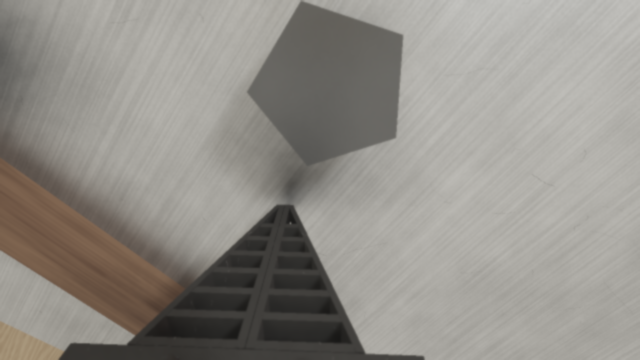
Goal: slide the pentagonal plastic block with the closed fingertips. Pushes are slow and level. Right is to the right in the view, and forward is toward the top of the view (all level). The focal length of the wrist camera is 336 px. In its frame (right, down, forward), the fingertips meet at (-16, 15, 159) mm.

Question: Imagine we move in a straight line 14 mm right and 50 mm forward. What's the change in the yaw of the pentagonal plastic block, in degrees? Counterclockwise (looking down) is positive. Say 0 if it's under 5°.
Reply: 0

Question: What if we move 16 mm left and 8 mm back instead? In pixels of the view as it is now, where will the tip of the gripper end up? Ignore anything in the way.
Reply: (252, 224)
